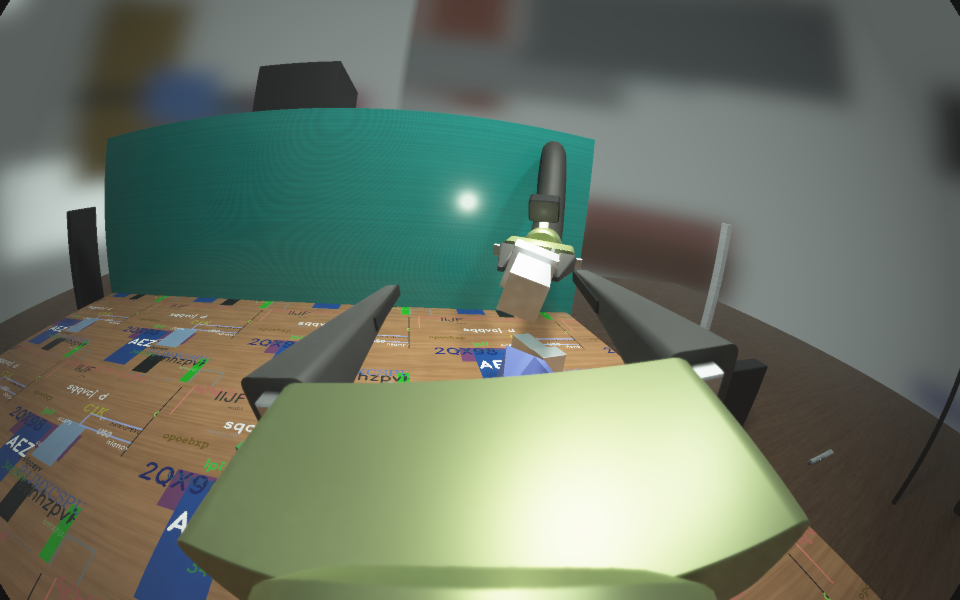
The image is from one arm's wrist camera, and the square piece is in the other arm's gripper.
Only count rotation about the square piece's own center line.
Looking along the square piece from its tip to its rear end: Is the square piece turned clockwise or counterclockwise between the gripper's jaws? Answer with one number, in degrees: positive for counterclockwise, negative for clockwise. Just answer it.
-12

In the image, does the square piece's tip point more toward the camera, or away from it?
Toward
